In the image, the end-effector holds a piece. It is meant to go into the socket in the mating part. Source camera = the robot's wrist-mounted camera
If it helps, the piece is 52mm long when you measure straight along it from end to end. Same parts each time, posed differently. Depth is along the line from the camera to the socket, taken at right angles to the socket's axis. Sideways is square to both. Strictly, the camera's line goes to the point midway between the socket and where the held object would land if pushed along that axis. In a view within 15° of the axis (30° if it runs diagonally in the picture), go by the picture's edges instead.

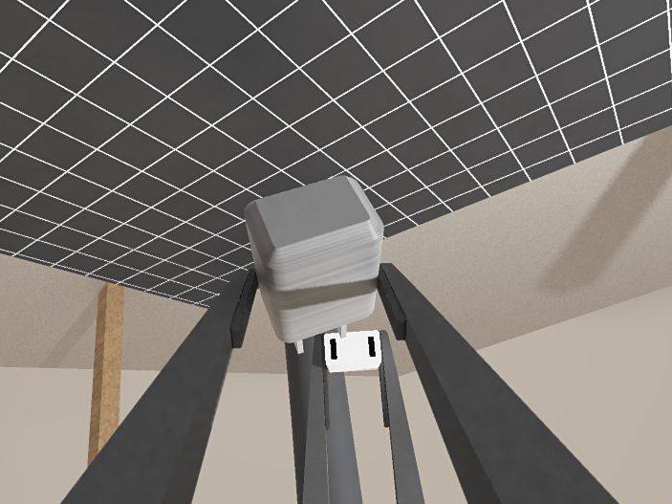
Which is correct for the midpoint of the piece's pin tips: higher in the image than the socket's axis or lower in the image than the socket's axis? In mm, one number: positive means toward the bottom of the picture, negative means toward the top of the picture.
0.7
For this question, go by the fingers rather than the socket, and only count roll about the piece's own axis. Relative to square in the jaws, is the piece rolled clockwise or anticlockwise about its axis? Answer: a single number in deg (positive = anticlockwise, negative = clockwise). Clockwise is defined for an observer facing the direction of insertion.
18
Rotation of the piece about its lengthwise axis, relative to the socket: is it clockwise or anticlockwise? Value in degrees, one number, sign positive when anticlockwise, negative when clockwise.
18
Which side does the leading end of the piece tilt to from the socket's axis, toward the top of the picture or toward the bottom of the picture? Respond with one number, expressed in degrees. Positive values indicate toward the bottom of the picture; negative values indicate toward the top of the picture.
19
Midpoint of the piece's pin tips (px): (318, 336)
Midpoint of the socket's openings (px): (352, 347)
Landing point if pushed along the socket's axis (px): (323, 350)
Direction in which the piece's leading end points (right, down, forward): [0.04, 0.60, 0.80]
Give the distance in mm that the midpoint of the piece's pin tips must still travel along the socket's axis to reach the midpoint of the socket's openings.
Unclear when looking along the axis: about 22 to 40 mm. A look from the side would settle it.

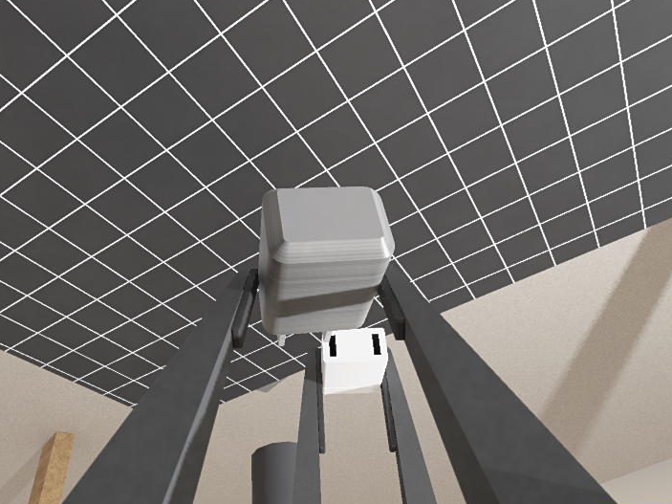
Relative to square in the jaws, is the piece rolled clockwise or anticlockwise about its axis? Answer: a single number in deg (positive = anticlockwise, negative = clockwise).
6
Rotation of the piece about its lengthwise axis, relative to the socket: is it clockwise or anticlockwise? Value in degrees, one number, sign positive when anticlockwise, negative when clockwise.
6
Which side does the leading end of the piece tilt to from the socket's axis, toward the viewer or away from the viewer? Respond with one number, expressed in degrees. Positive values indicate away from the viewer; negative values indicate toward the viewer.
1
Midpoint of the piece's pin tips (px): (302, 334)
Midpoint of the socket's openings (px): (354, 344)
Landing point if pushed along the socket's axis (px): (302, 343)
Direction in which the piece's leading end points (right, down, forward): [-0.11, 0.58, 0.81]
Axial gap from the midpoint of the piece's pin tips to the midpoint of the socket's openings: 5.3 mm

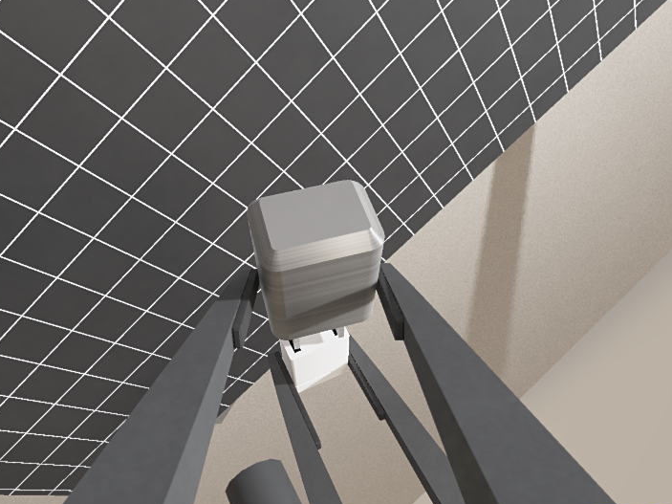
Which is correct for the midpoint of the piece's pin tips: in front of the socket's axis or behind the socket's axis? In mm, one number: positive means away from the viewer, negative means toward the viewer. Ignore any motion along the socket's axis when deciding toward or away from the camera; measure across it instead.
-1.5
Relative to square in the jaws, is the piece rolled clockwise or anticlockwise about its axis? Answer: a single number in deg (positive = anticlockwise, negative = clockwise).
13
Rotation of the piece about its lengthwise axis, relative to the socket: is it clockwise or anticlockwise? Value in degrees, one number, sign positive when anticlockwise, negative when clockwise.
-9
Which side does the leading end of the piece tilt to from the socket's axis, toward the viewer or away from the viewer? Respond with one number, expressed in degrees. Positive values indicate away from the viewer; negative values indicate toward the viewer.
2
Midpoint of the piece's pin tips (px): (316, 334)
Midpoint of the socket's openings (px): (313, 333)
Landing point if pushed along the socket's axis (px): (316, 338)
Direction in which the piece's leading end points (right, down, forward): [0.02, 0.57, 0.82]
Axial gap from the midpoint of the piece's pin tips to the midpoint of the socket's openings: 2.4 mm

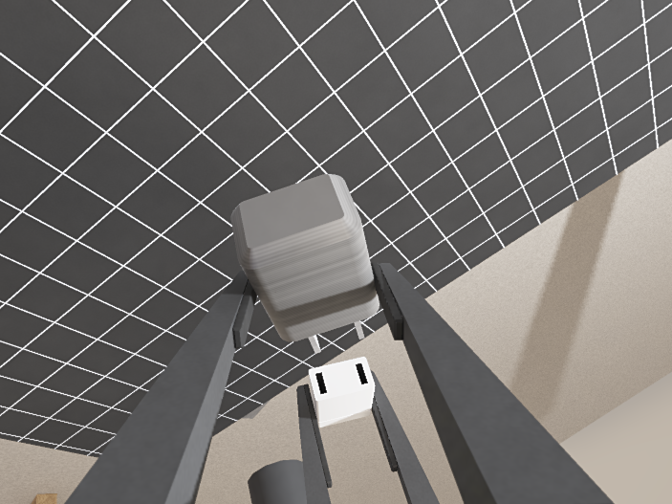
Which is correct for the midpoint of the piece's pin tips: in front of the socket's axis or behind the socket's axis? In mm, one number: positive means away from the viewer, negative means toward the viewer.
4.1
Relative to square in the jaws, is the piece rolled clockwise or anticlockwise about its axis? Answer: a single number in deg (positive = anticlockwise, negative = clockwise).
11
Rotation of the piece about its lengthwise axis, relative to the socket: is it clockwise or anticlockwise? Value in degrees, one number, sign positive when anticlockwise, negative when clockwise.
0
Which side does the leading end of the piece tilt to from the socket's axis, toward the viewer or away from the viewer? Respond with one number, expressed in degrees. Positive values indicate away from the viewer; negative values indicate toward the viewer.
-1
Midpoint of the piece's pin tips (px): (337, 336)
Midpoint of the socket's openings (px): (341, 378)
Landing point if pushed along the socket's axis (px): (337, 365)
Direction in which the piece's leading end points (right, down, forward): [0.23, 0.60, 0.77]
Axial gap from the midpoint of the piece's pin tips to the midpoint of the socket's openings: 18.5 mm

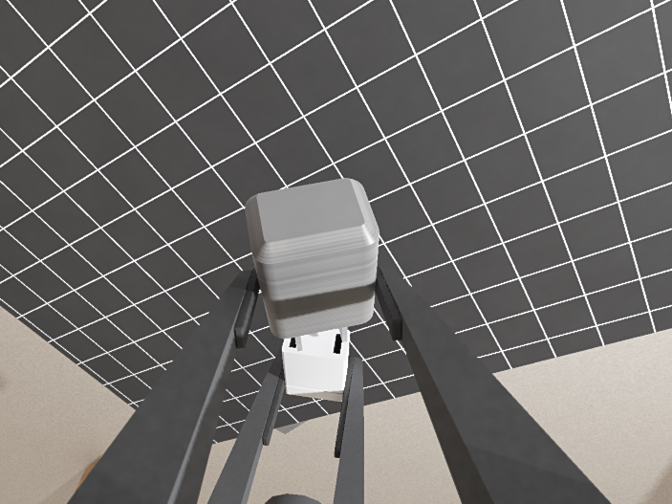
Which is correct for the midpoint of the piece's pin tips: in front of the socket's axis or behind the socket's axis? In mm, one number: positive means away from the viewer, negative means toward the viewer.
-1.4
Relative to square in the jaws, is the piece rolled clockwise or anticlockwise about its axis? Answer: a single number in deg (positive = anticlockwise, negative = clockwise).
9
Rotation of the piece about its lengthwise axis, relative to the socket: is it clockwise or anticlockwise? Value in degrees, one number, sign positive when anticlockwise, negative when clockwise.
20
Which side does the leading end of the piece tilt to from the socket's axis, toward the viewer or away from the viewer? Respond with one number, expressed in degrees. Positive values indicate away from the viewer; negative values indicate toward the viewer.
7
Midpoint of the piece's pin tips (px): (320, 337)
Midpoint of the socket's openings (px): (316, 340)
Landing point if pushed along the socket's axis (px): (320, 344)
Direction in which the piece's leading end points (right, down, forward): [0.06, 0.61, 0.79]
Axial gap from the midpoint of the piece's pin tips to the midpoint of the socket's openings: 3.6 mm

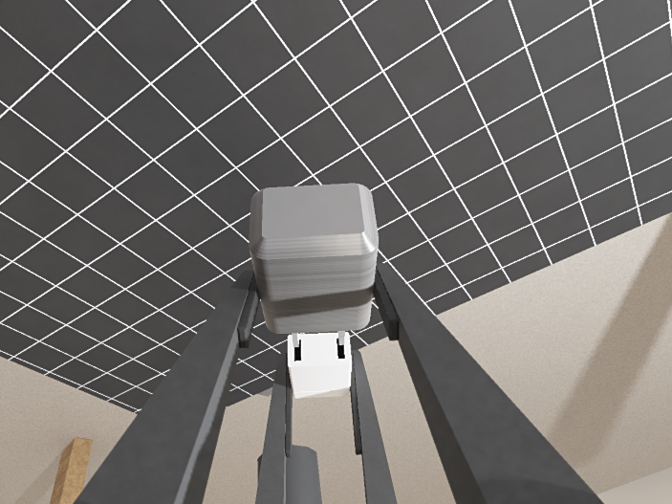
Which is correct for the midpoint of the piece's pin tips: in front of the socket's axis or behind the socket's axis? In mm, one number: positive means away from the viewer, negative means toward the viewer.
0.0
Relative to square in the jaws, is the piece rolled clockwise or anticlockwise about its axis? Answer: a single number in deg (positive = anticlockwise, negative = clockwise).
0
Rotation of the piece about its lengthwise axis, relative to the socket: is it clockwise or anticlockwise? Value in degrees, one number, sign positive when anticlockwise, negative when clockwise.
0
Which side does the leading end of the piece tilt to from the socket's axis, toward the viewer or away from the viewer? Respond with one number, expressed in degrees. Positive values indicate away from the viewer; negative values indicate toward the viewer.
0
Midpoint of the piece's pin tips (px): (318, 336)
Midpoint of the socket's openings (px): (319, 349)
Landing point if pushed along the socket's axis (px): (319, 349)
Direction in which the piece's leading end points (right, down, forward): [0.04, 0.60, 0.80]
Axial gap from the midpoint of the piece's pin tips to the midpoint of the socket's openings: 7.7 mm

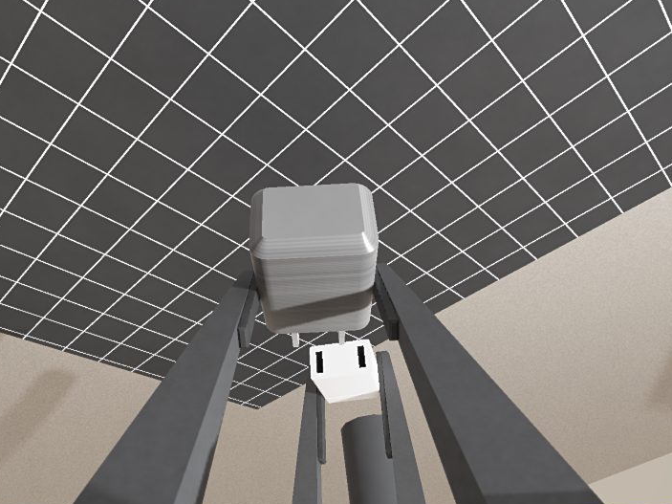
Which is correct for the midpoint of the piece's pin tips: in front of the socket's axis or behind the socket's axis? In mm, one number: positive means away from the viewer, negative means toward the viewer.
3.7
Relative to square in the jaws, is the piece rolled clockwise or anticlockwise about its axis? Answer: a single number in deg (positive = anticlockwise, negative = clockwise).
0
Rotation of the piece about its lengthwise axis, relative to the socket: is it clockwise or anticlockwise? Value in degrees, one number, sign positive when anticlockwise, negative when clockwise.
0
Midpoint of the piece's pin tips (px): (318, 336)
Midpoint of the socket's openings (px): (340, 359)
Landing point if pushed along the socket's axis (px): (327, 353)
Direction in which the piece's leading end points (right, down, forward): [0.04, 0.60, 0.80]
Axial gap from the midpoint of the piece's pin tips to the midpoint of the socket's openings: 12.4 mm

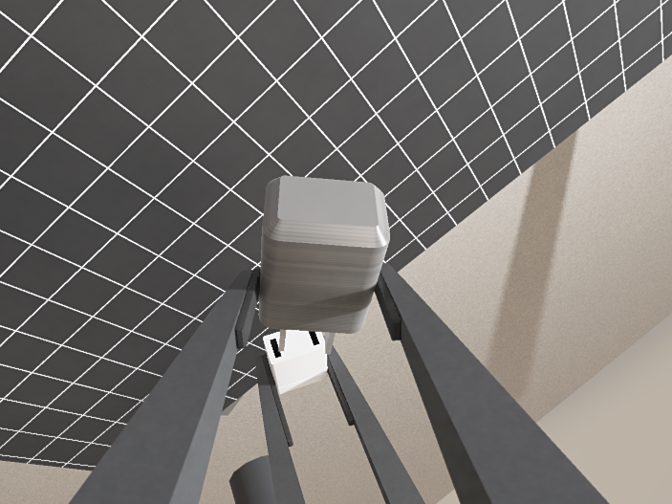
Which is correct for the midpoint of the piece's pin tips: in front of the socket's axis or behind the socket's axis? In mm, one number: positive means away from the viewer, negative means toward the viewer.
-10.7
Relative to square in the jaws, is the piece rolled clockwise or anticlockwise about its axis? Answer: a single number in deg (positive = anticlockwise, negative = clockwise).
-2
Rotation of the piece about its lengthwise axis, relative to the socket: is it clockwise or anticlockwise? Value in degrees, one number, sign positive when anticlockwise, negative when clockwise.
-19
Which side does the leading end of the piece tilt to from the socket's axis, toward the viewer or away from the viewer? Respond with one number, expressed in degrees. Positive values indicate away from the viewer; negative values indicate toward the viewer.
-4
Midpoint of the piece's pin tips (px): (304, 343)
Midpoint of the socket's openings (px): (294, 341)
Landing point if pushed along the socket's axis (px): (307, 371)
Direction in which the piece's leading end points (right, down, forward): [-0.09, 0.67, 0.73]
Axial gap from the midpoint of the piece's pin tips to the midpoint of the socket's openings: 18.1 mm
